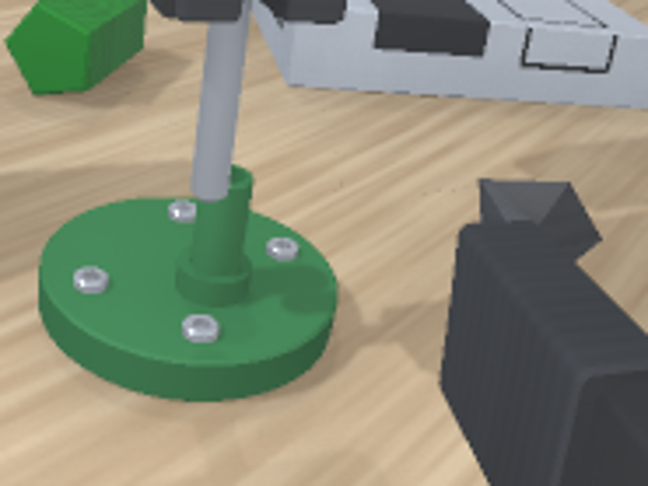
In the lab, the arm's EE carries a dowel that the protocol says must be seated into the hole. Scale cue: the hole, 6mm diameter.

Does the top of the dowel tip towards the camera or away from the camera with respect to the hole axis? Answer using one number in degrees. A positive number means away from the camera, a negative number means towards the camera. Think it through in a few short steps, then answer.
If it were straight, the dowel would be seen about 62° from end-on
It's seen about 61° from end-on
Its top leans 62 - 61 = 1° towards the camera, so its lower end points away from the camera
So: -1

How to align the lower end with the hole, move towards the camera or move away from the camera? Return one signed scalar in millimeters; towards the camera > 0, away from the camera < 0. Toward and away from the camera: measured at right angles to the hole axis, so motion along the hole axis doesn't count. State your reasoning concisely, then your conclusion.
Lower end at (208, 196), hole at (227, 174)
Gap along the axis ≈ 0.2 mm
Pushed straight in, it lands at (208, 197)
Its miss has a component of 25.7 px towards the camera
Scale that way ≈ 2.98 px/mm
Offset = 25.7 / 2.98 = 8.6 mm
So: -8.6
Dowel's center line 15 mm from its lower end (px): (219, 105)
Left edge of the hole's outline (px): (209, 171)
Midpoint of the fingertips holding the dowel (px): (236, 0)
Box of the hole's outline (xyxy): [209, 165, 246, 183]
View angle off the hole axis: 63°
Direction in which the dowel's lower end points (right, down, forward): [-0.09, 0.93, 0.34]
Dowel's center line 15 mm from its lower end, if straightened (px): (220, 105)
